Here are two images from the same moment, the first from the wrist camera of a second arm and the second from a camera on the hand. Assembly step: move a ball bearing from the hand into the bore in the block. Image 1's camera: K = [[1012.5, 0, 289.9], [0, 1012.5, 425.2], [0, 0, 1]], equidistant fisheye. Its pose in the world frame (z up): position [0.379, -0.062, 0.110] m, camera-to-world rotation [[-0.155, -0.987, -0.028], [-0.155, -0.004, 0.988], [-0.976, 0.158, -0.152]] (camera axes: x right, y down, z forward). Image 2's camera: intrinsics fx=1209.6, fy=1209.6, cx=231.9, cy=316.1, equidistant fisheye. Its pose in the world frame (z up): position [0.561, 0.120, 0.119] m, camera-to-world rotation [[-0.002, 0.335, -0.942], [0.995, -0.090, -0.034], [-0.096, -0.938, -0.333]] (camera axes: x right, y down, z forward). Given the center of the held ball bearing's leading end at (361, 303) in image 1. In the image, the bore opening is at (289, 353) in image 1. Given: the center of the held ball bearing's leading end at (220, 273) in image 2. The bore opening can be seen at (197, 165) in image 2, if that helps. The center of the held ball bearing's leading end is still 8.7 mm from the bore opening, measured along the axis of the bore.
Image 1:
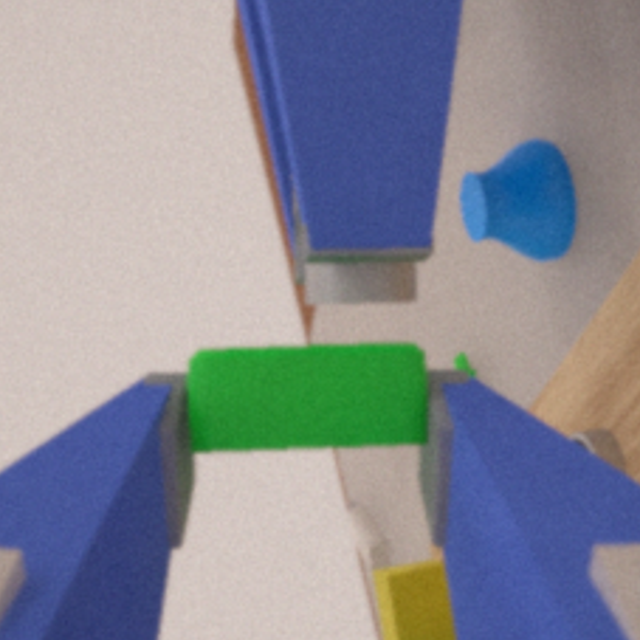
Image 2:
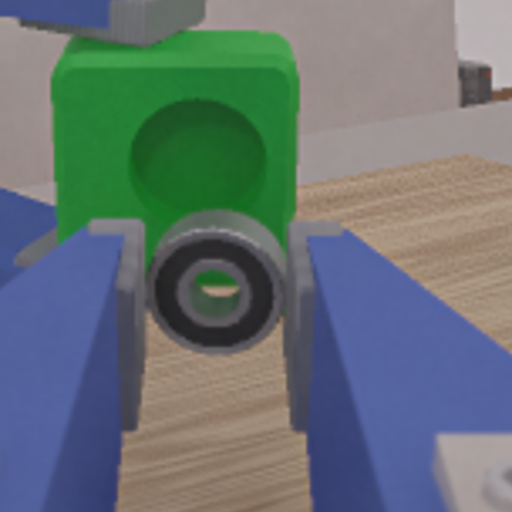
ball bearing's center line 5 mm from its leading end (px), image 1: (361, 275)
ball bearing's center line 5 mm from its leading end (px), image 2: (215, 287)
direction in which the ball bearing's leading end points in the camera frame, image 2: [0.11, -0.44, 0.89]
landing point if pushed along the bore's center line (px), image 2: (219, 249)
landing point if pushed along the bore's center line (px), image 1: (363, 352)
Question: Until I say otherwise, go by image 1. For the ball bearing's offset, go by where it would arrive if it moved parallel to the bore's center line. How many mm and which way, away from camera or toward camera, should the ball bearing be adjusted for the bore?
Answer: 4.5 mm toward the camera.
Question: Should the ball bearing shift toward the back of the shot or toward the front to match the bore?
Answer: Toward the front
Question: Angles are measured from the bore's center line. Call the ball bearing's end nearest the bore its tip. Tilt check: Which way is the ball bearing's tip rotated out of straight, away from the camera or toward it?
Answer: The tip is rotated 7° away from the camera.
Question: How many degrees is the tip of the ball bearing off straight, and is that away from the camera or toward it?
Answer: 7°, away from the camera
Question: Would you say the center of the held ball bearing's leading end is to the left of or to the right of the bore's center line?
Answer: right
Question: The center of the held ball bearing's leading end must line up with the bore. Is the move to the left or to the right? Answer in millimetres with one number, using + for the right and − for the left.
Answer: -13.1
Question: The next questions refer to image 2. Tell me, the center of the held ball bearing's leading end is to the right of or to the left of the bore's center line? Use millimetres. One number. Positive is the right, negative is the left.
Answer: 3.6
